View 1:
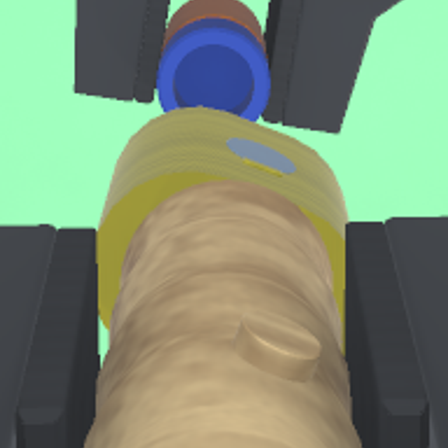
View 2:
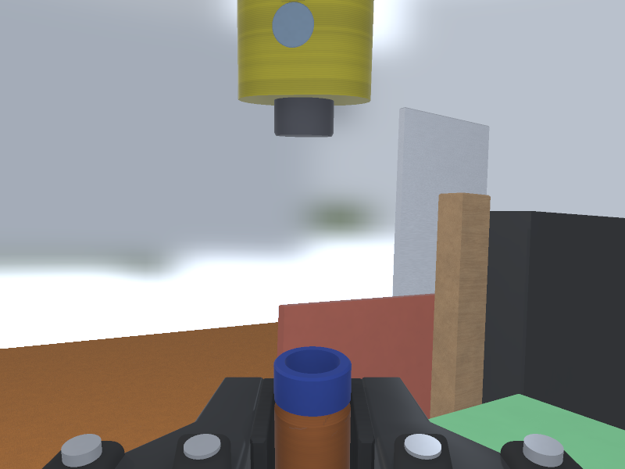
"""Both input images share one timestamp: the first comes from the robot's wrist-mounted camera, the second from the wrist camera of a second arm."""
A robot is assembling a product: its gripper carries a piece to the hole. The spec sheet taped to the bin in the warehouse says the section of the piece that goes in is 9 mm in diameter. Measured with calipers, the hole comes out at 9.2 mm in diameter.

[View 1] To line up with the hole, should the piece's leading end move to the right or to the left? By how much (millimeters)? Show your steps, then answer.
Tip at (228, 184), hole at (213, 84)
Gap along the axis ≈ 36.5 mm
Pushed straight in, it lands at (225, 84)
Its miss has a component of 12.1 px to the right
Scale that way ≈ 8.88 px/mm
Offset = 12.1 / 8.88 = 1.4 mm
Answer: Left, 1.4 mm
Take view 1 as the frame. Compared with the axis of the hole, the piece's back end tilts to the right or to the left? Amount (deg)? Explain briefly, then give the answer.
Tip at (228, 184)
30 mm back along its center line: (225, 327)
If it were straight, that would be at (232, 324)
The difference has a component of 6.8 px to the left
At about 15.14 px/mm, that's 6.8 / 15.14 = 0.4 mm
Its back end leans asin(0.4 / 30) = 1° that way, so its tip points to the right
Answer: Left, 1°
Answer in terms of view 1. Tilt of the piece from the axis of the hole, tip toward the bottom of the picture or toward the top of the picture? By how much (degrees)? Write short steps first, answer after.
Tip at (228, 184)
30 mm back along its center line: (225, 327)
If it were straight, that would be at (232, 324)
The difference has a component of 2.3 px toward the bottom of the picture
At about 15.01 px/mm, that's 2.3 / 15.01 = 0.2 mm
Its back end leans asin(0.2 / 30) = 0° that way
Answer: 0°
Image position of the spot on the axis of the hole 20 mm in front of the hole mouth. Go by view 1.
(213, 133)
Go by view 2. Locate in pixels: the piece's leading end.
(303, 136)
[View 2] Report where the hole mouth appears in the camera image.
(312, 360)
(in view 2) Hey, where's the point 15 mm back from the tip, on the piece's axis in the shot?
(304, 31)
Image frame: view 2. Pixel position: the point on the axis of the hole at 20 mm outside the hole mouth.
(312, 242)
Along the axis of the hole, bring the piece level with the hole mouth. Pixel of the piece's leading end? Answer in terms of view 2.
(304, 361)
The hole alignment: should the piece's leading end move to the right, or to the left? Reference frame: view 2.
Right
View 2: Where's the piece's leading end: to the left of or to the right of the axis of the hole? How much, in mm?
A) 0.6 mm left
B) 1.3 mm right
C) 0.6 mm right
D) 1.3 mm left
D
